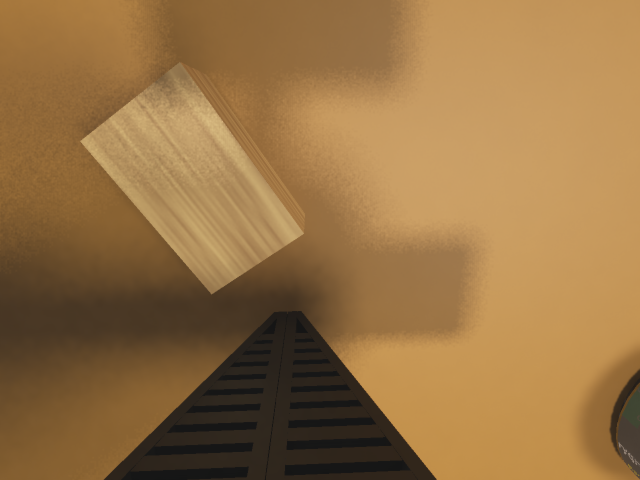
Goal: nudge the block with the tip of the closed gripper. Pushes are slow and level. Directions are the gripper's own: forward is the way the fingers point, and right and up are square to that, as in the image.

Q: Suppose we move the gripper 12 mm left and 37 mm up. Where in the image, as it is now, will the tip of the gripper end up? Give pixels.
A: [247, 233]

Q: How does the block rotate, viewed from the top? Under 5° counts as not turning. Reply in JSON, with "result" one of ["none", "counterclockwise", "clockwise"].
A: {"result": "none"}

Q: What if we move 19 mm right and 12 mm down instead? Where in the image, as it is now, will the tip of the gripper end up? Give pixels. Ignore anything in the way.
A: [339, 355]

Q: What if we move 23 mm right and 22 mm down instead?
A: [350, 376]

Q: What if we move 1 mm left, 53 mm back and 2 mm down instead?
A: [271, 460]
